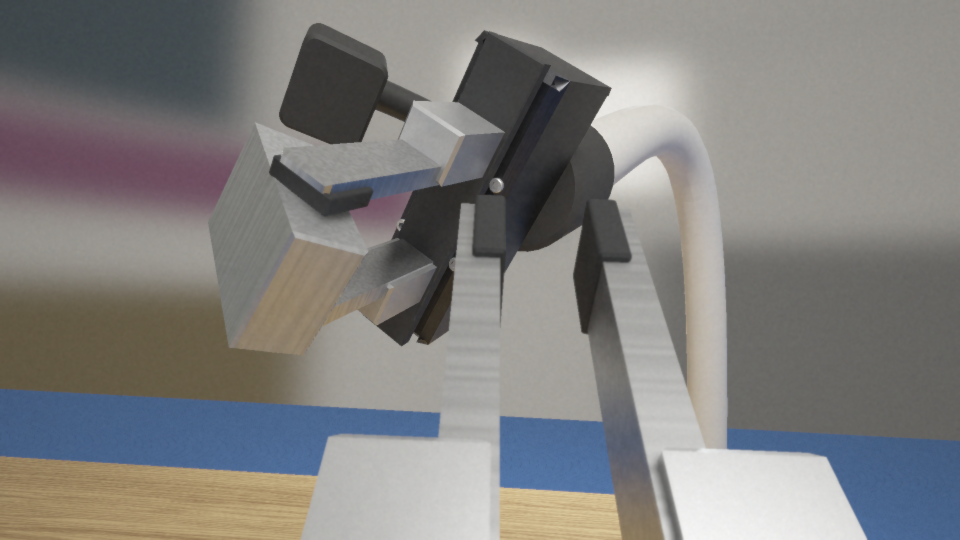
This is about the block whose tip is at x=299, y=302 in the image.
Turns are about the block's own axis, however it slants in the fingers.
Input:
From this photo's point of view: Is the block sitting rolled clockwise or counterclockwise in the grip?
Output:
clockwise
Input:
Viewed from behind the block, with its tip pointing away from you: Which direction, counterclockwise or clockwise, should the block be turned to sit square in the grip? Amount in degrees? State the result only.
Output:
clockwise, 9°
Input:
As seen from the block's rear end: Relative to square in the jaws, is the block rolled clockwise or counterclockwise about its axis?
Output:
counterclockwise
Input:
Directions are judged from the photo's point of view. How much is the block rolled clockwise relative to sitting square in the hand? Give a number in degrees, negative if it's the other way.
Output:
+9
